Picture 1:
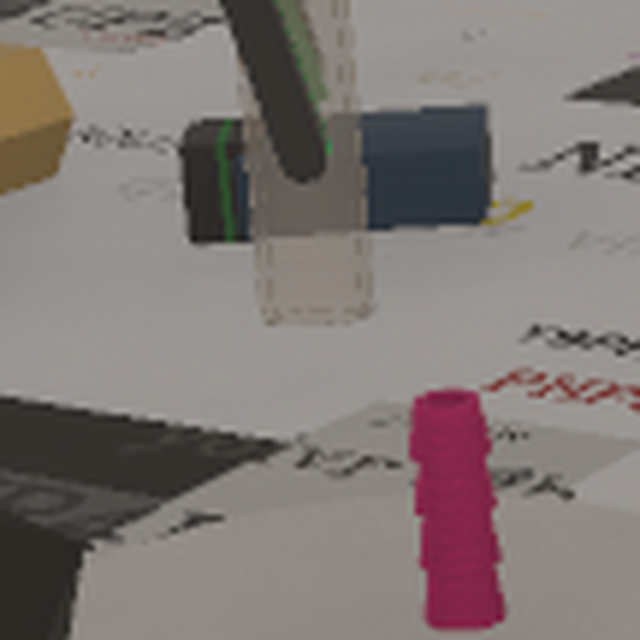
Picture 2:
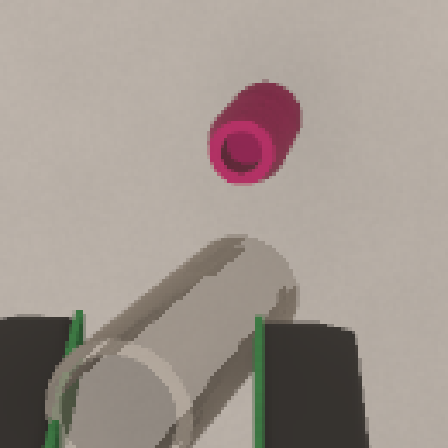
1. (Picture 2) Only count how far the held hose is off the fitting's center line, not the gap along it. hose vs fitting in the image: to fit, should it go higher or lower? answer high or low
high

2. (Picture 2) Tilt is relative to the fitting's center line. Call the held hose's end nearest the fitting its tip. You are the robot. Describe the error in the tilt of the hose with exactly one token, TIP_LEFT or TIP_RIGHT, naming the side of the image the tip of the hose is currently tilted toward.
TIP_RIGHT

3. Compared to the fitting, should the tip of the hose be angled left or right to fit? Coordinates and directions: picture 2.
Left.

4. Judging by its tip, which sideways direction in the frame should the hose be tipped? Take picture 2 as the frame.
Left

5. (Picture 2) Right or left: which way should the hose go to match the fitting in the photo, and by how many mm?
Left, 1.3 mm

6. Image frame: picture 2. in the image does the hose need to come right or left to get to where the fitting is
left
